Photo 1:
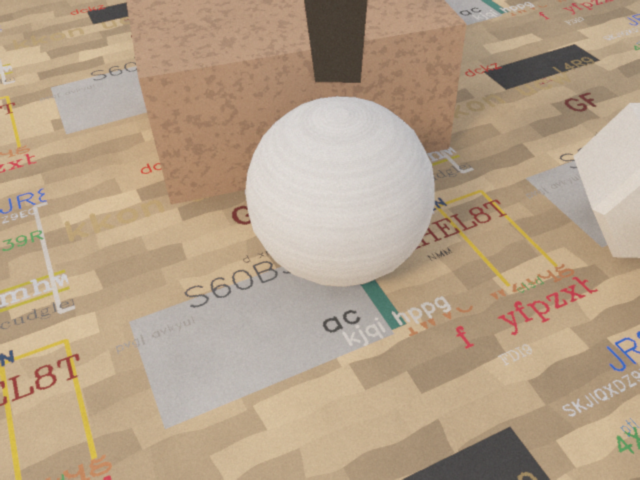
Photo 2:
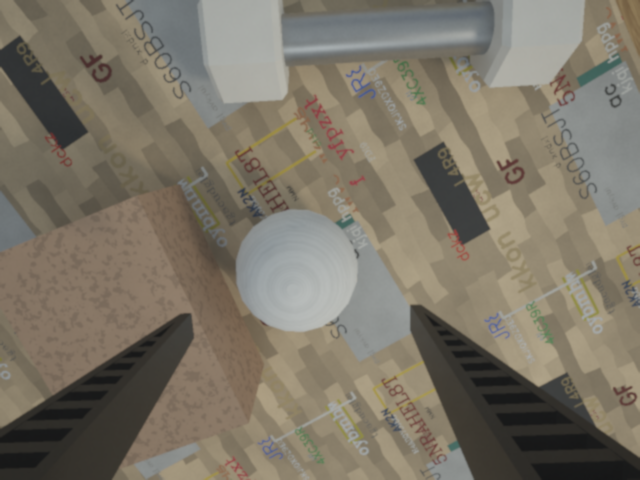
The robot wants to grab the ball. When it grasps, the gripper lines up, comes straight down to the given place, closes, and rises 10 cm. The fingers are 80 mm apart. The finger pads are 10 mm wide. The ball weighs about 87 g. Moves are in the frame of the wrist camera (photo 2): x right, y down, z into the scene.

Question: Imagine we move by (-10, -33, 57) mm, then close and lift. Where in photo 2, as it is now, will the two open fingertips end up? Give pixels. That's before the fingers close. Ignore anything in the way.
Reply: (207, 237) and (366, 231)

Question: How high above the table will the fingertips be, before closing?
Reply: 44 mm

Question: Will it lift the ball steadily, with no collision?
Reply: No

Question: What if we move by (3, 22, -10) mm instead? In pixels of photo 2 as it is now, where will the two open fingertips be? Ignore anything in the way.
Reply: (193, 394) and (425, 386)

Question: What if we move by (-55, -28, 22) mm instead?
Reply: (78, 249) and (268, 241)

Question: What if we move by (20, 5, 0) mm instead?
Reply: (248, 339) and (465, 331)

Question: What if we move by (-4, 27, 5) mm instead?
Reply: (186, 394) and (396, 387)

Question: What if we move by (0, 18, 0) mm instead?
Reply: (192, 373) and (409, 365)

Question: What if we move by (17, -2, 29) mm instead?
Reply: (250, 307) and (433, 300)

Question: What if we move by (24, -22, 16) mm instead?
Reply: (264, 264) and (461, 256)
